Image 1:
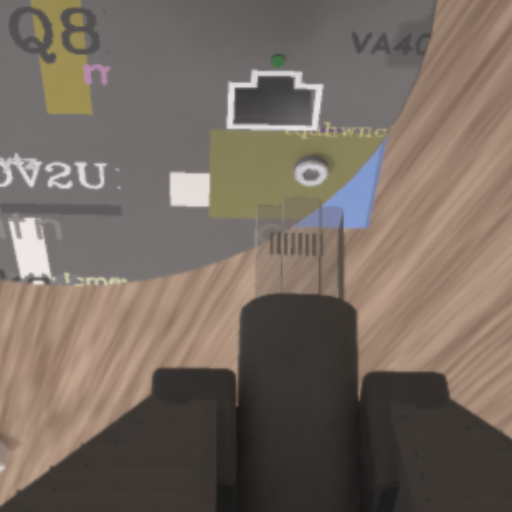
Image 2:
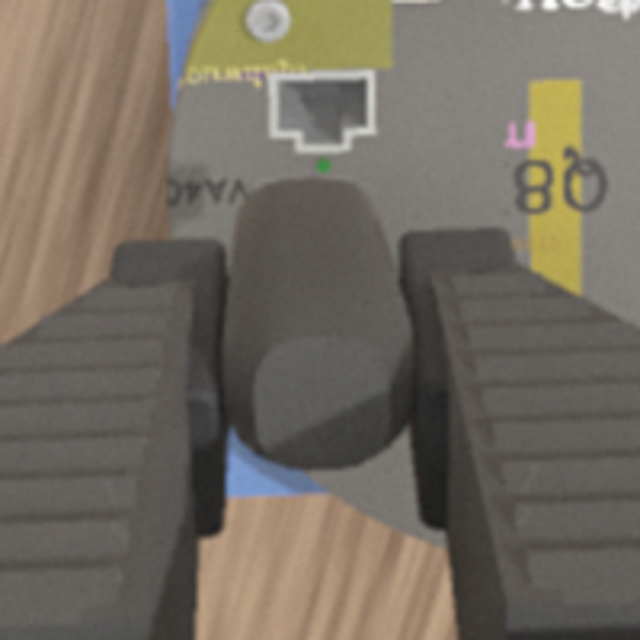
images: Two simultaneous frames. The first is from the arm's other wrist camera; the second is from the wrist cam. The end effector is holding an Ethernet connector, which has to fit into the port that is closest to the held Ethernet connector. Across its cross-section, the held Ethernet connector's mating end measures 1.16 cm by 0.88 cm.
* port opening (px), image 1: [273, 106]
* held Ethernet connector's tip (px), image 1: [298, 217]
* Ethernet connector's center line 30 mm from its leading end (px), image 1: [296, 423]
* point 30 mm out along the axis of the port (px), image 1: [278, 257]
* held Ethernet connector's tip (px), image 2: [303, 206]
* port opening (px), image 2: [322, 104]
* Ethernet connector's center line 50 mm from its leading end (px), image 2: [322, 403]
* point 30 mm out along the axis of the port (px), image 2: [329, 222]
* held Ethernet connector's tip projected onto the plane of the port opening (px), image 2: [301, 114]
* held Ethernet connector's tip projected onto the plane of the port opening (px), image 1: [293, 100]
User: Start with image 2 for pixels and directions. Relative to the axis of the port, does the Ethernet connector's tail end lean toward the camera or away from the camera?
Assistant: toward
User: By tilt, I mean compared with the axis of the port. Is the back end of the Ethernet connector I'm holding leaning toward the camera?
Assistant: Yes.
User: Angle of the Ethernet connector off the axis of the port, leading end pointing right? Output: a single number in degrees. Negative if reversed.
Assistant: -1
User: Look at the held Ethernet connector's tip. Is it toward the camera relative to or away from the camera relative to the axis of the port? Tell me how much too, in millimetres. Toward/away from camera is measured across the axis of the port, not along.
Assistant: away, 1.3 mm
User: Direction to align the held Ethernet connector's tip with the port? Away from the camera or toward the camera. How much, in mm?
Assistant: toward, 1.3 mm
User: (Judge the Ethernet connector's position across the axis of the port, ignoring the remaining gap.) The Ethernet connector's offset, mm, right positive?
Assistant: -2.9 mm
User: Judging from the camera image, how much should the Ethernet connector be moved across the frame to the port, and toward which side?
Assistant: 2.9 mm toward the right
